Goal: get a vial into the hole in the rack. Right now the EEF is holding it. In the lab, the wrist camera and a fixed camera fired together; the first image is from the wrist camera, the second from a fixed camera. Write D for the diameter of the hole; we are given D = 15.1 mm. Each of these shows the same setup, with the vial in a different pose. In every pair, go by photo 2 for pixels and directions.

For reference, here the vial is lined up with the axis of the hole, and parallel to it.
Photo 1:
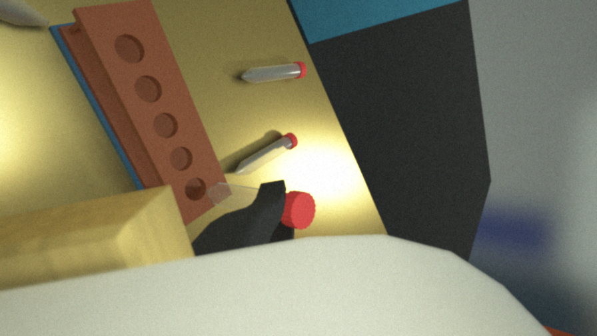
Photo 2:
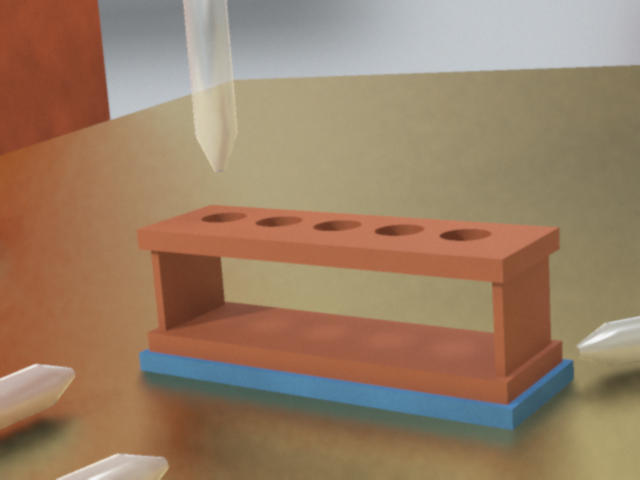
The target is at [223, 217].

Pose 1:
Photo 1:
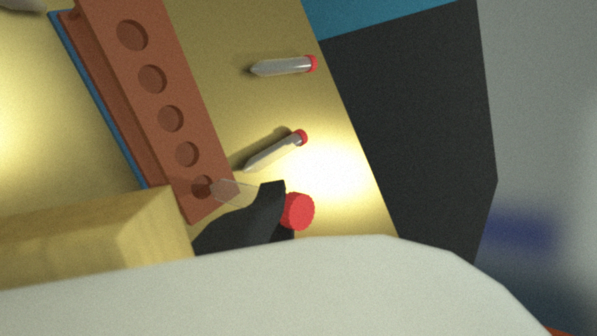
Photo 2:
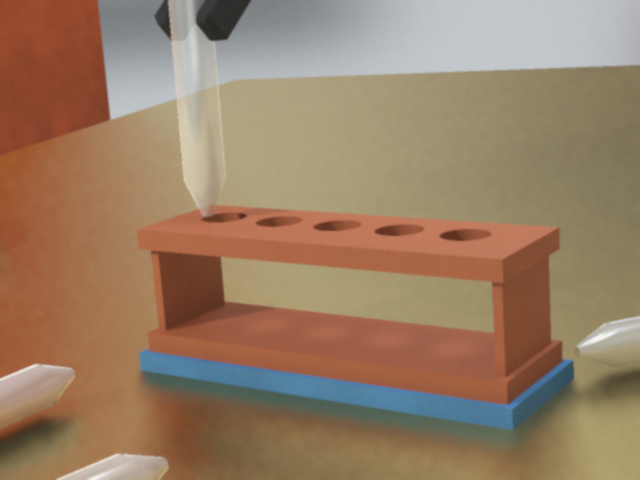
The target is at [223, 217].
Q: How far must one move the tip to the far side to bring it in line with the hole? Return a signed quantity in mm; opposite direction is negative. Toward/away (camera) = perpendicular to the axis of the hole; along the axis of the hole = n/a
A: +2.2

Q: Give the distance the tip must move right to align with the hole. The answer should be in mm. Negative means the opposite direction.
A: +5.1

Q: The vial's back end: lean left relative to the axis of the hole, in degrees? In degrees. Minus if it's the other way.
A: 0

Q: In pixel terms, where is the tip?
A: [208, 215]

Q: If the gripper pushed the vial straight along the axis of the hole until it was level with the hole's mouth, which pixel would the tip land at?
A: [208, 220]

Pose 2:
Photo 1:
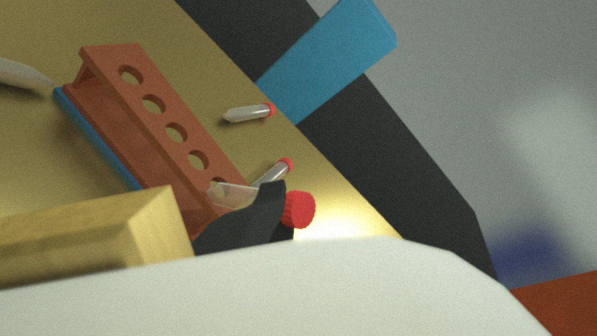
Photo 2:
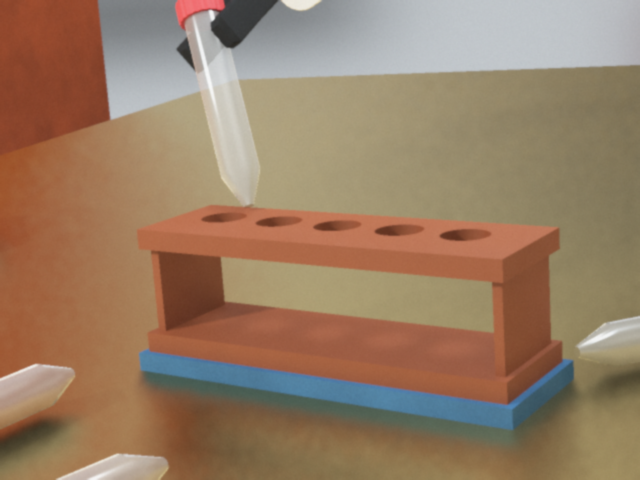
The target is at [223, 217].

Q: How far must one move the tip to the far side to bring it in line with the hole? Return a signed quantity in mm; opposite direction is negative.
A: -8.0

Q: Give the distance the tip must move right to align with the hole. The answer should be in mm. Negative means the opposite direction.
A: -8.6

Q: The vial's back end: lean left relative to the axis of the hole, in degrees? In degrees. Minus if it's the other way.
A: +8

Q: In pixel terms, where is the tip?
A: [248, 206]

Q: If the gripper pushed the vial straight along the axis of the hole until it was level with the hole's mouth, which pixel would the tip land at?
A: [249, 210]

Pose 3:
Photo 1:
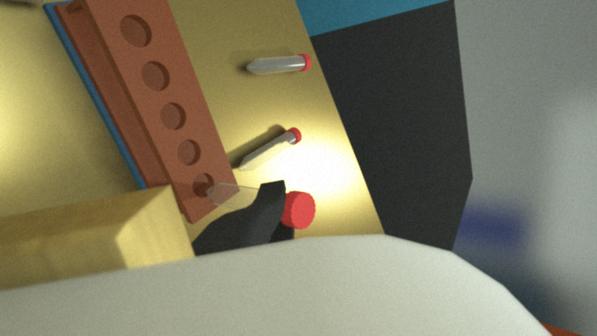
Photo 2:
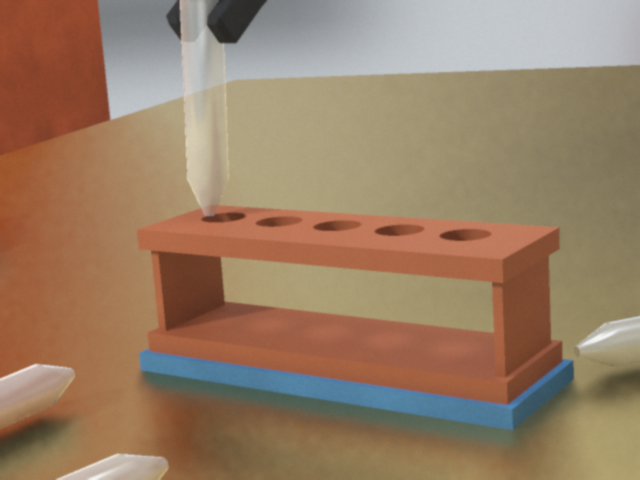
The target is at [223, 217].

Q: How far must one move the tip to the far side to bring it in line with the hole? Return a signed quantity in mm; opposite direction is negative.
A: -2.4

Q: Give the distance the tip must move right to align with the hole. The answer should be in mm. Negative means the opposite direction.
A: +4.6

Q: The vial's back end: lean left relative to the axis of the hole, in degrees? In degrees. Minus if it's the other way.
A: -3

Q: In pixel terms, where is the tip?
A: [209, 215]

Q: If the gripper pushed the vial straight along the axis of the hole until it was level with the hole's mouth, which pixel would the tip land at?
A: [210, 217]
